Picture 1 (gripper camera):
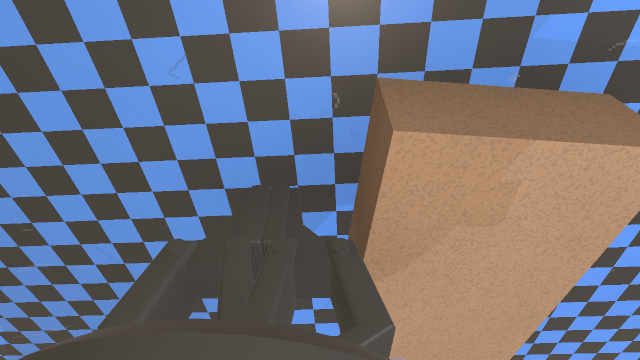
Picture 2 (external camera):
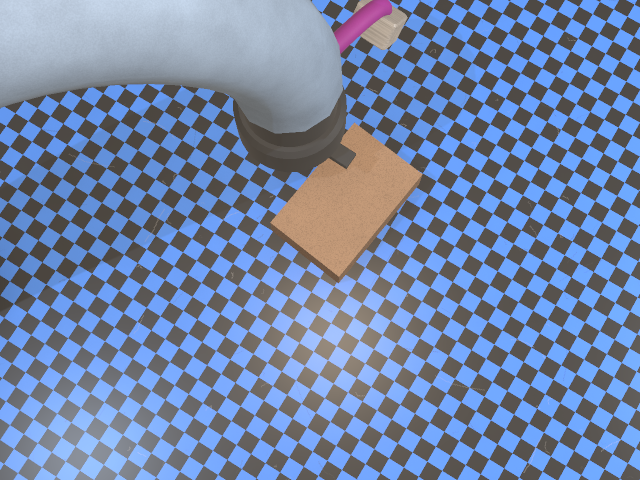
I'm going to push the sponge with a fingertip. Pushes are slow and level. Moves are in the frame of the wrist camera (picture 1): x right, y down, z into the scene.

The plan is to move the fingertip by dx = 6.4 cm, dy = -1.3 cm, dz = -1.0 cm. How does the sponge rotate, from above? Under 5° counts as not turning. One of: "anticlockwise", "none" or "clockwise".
clockwise
